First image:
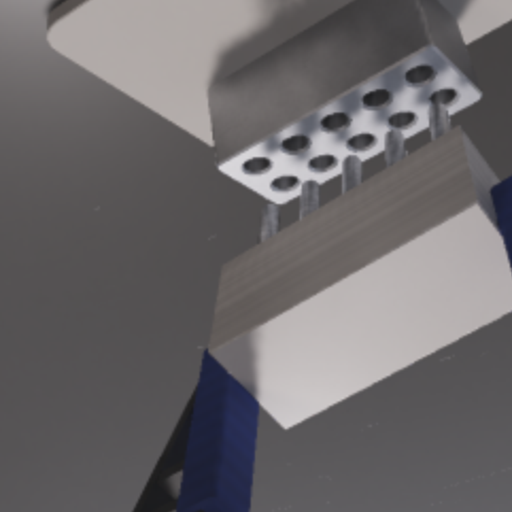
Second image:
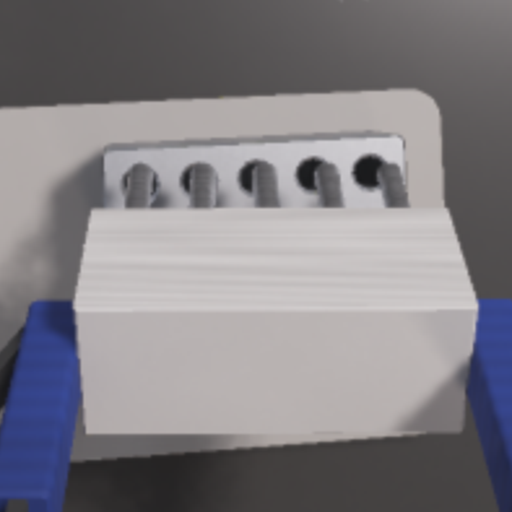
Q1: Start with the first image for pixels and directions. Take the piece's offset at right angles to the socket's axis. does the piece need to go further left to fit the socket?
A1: yes
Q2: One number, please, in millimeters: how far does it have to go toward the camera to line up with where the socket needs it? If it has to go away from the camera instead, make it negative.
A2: +1.7 mm
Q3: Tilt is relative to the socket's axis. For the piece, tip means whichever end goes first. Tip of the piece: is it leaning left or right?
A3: Right.
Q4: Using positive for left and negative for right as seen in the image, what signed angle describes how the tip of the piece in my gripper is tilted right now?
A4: -5°
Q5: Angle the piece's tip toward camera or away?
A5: toward
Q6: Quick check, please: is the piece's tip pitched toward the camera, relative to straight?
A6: No
